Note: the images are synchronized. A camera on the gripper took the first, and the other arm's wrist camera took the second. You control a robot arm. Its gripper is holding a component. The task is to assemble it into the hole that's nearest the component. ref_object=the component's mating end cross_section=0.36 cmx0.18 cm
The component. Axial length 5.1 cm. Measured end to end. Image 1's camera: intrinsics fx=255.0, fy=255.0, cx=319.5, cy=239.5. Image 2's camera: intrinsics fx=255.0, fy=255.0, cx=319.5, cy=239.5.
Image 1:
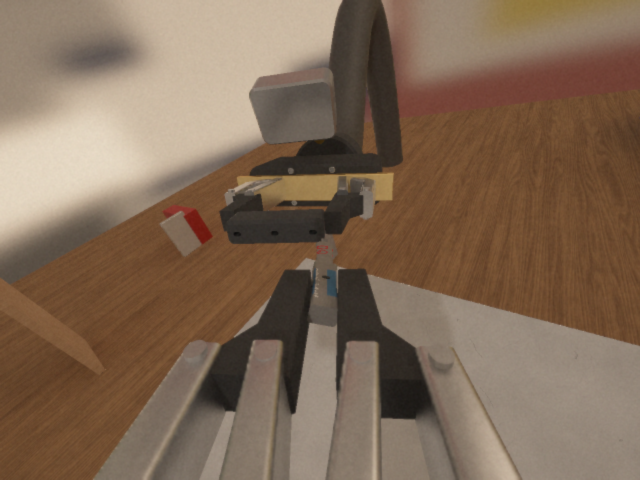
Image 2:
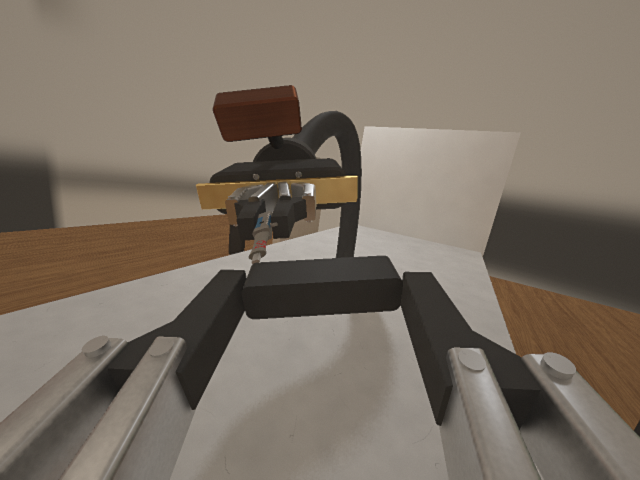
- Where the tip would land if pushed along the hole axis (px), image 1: (326, 231)
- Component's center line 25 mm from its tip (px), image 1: (324, 268)
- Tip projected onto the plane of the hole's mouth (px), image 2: (250, 276)

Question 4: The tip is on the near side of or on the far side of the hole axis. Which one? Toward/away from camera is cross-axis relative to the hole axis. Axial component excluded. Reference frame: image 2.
Far side

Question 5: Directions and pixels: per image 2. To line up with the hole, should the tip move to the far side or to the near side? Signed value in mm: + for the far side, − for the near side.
-2.4

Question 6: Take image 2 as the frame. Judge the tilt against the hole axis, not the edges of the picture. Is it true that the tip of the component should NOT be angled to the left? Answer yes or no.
no

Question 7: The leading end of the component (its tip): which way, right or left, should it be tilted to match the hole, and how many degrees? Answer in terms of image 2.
Left, 2.9°
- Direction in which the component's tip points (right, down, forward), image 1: [0.03, -0.42, 0.91]

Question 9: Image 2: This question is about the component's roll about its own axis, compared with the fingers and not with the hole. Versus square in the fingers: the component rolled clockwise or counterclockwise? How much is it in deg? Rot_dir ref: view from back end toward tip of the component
Unclear from this view: somewhere between 21.0 degrees clockwise and 8.0 degrees counterclockwise. A closer look or another angle would help.
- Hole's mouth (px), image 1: (312, 232)

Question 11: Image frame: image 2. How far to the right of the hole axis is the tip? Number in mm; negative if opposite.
-6.2

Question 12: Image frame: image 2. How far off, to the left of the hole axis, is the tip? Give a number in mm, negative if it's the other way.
6.2
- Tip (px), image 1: (324, 240)
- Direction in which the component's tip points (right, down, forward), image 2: [0.10, 0.44, -0.89]
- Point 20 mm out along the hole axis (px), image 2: (274, 250)
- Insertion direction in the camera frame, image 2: [0.04, 0.44, -0.90]

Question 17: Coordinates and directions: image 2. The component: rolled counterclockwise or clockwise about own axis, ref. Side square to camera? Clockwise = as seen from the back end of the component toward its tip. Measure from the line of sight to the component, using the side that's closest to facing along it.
Clockwise
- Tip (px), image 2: (255, 262)
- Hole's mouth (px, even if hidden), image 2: (268, 275)

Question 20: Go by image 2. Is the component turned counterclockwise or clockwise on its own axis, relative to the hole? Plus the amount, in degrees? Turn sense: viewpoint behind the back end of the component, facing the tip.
Unclear from this view: probably between 35.0 degrees clockwise and 6.0 degrees clockwise. I'd look again from closer, or from another side.
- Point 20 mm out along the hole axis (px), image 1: (308, 250)
